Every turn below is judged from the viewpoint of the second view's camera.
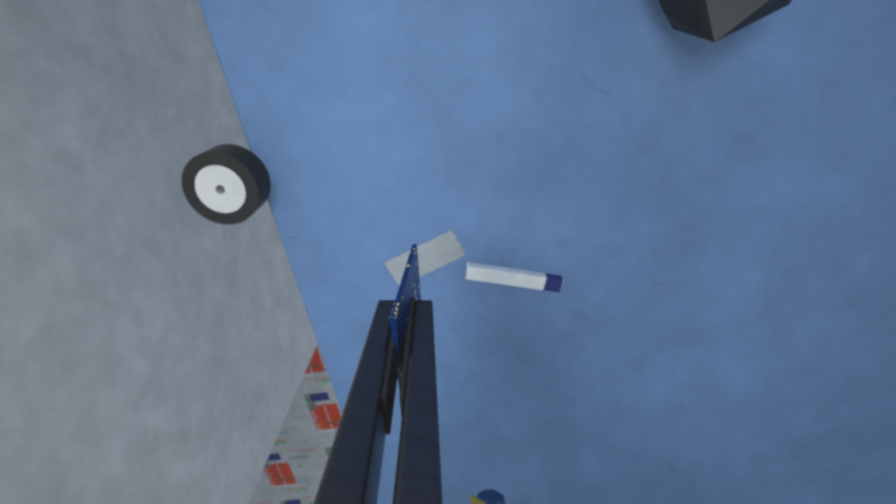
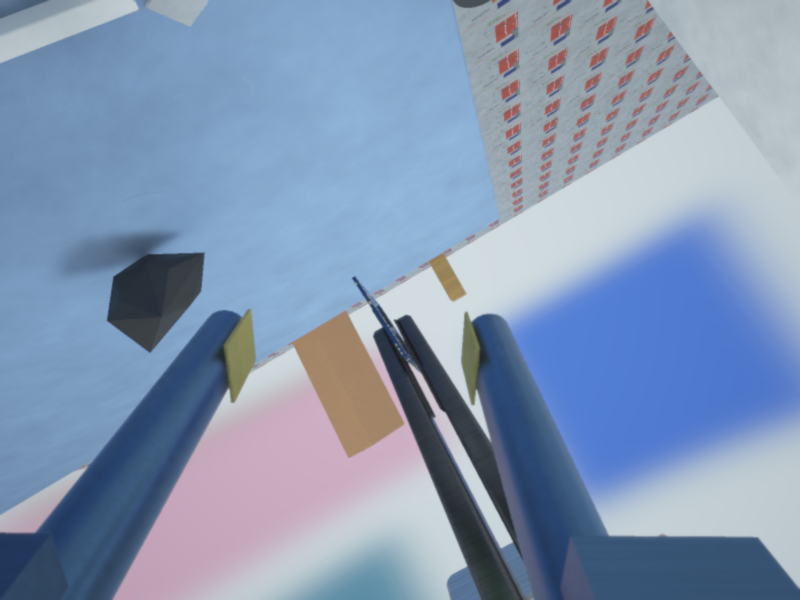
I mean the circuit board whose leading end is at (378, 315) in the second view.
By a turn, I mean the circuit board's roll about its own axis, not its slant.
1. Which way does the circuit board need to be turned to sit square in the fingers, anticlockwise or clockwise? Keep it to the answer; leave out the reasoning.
Clockwise
